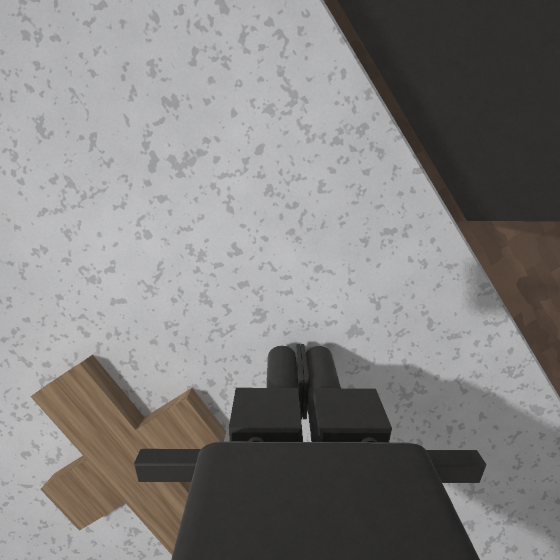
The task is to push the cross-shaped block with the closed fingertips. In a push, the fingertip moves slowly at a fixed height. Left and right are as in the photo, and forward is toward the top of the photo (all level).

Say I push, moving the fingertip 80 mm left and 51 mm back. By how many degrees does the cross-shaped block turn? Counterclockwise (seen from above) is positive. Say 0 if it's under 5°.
0
